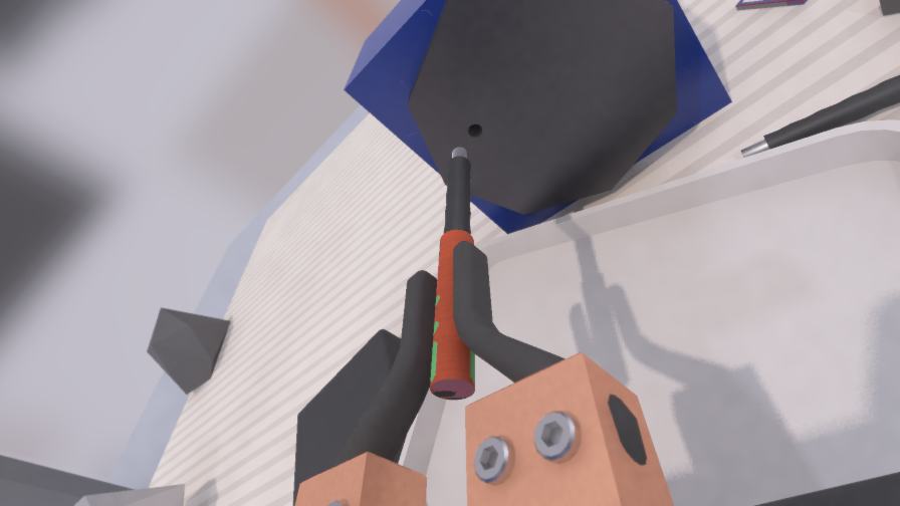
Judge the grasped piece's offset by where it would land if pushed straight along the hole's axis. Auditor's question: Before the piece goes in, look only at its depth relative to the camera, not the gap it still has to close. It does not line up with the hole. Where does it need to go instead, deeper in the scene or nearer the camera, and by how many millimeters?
Deeper in the scene, 5.3 mm

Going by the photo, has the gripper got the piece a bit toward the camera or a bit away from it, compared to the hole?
A bit toward the camera, 5.3 mm.

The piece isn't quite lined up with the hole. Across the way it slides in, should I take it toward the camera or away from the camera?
away

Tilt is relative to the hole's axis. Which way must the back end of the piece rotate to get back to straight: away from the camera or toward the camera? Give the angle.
Toward the camera, 2°

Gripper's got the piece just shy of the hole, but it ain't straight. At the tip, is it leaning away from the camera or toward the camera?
Toward

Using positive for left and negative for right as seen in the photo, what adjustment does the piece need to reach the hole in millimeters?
-4.6 mm

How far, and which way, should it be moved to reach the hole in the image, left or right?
4.6 mm right
